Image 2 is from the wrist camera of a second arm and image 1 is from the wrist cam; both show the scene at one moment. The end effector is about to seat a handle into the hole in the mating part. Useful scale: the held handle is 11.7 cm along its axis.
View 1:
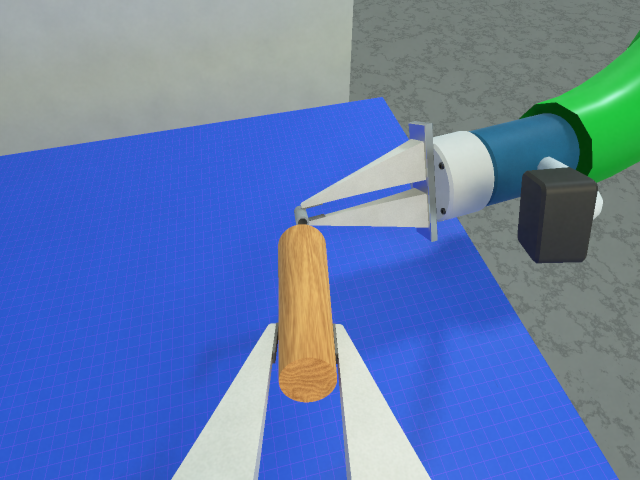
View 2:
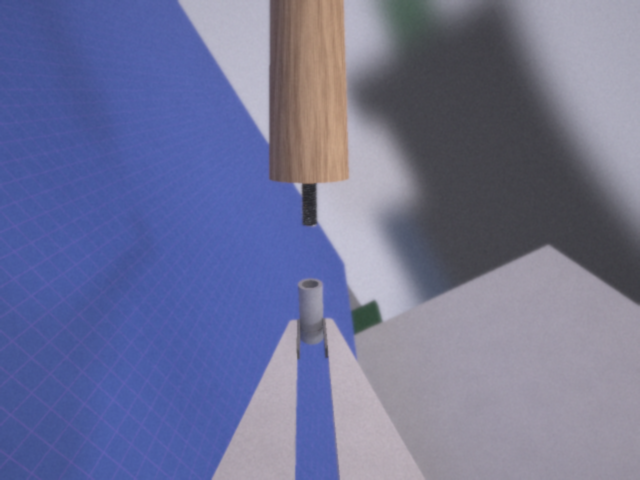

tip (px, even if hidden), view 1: (301,235)
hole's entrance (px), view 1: (302,222)
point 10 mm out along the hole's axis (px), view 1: (303,228)
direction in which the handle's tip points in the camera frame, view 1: [-0.06, -0.38, 0.92]
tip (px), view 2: (309,224)
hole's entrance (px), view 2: (310,284)
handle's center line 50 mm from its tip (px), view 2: (307,73)
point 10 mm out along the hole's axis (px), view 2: (309,259)
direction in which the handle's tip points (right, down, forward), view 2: [0.00, 0.96, 0.27]
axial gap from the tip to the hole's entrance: 22.6 mm
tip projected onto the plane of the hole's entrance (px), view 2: (311,281)
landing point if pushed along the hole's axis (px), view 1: (299,222)

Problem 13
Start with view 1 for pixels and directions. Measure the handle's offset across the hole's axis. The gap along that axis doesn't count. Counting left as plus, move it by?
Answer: -2.4 mm

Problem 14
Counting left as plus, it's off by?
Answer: 2.4 mm

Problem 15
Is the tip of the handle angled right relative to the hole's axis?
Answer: yes

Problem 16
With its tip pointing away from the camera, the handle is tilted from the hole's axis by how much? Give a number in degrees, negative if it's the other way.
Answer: 1

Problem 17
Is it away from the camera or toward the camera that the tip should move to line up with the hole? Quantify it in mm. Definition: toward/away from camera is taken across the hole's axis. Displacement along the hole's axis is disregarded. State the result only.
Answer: away, 0.5 mm
